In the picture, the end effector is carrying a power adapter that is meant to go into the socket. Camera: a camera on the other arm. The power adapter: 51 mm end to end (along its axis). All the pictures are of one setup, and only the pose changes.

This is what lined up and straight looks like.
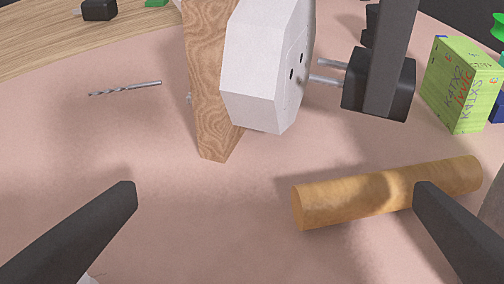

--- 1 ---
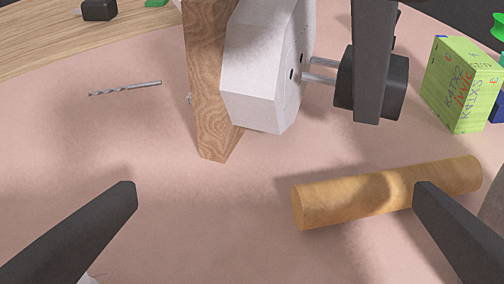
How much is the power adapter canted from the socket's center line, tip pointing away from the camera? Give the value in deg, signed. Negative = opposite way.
0
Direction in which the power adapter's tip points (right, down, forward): [-0.96, -0.23, 0.18]

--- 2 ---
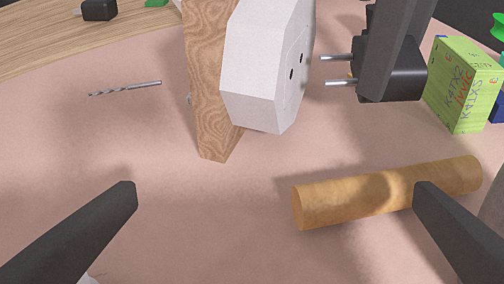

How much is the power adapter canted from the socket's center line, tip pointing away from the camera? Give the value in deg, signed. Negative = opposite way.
-14
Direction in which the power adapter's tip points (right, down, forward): [-1.00, 0.07, 0.00]

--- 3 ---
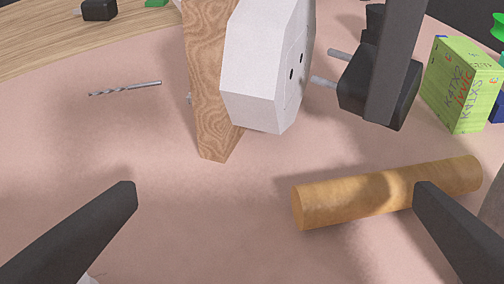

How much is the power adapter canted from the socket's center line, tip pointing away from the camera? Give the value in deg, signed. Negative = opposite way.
+14
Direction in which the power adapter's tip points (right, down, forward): [-0.84, -0.40, 0.37]

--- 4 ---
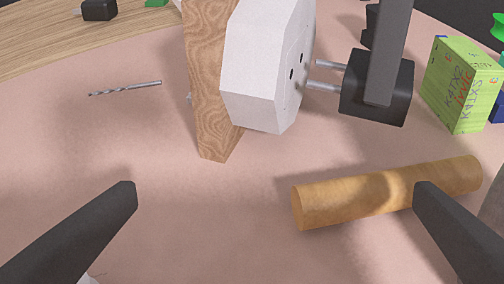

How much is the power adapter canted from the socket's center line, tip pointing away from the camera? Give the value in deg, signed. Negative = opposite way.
0
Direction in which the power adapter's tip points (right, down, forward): [-0.96, -0.23, 0.18]

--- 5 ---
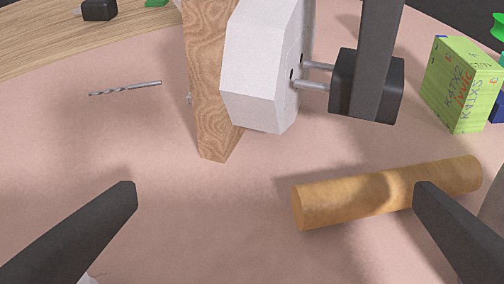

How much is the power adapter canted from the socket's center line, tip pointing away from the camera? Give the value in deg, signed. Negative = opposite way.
-1
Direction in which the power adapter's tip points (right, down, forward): [-0.97, -0.20, 0.16]

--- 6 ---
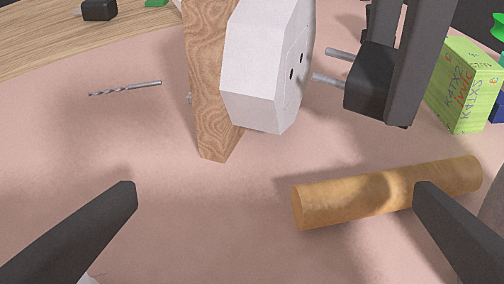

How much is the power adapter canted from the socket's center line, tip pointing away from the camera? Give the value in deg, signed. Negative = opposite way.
+5
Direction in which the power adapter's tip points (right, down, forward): [-0.91, -0.33, 0.23]

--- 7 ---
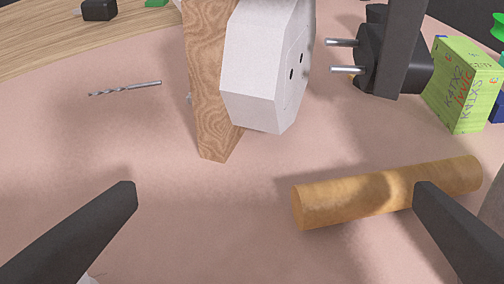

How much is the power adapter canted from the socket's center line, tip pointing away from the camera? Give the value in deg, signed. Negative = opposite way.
-20
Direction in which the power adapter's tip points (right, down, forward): [-0.99, 0.01, -0.11]
